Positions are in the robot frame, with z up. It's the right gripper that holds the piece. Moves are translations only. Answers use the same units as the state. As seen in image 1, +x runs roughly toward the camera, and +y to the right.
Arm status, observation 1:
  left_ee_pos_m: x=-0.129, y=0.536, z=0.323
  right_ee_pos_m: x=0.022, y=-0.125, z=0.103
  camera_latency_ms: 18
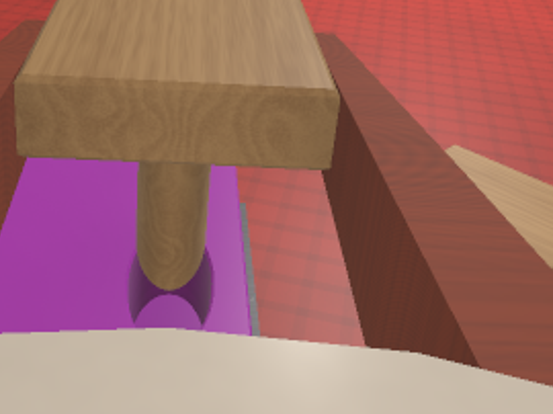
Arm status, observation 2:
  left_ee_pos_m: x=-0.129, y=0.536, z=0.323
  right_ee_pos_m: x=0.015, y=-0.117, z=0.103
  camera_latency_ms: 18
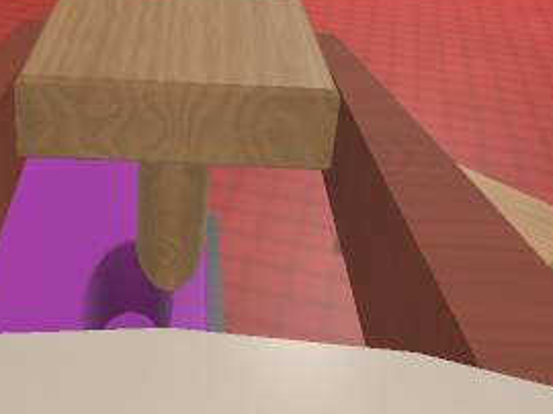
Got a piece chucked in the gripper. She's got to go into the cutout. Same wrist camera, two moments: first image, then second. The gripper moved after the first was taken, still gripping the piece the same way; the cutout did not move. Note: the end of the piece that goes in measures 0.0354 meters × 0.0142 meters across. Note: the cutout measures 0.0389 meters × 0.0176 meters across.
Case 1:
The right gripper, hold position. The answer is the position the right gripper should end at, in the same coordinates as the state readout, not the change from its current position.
x=0.015, y=-0.117, z=0.103
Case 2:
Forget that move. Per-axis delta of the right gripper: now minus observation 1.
x=-0.007, y=0.008, z=0.000
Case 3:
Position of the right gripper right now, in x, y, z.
x=0.015, y=-0.117, z=0.103
